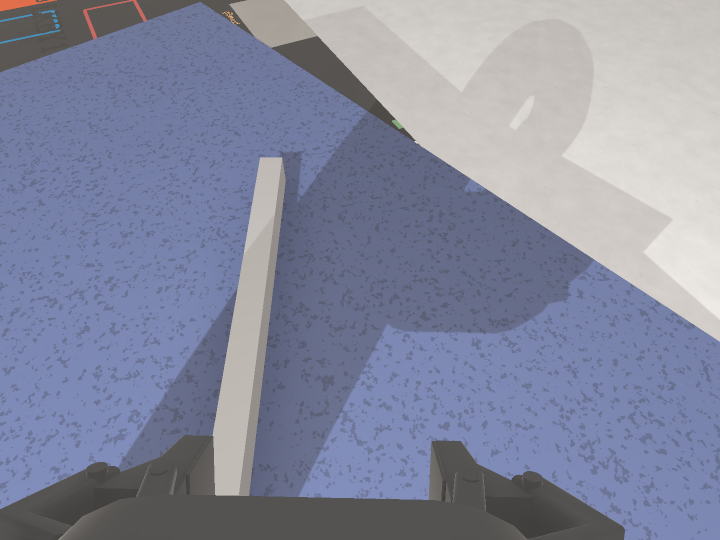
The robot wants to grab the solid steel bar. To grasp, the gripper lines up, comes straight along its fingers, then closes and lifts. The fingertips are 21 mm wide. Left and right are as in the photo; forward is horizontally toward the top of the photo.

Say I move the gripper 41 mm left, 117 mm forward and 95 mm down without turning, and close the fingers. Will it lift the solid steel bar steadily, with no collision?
Yes

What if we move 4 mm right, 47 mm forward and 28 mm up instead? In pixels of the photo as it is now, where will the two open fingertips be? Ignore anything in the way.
[235, 284] and [442, 289]

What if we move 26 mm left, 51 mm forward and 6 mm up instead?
[162, 308] and [344, 312]

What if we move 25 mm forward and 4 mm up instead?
[226, 382] and [424, 387]

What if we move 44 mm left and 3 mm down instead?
[69, 471] and [281, 476]

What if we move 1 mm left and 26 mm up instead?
[183, 443] and [437, 449]

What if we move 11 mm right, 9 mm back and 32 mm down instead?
[263, 520] and [450, 524]

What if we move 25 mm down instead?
[232, 487] and [419, 492]
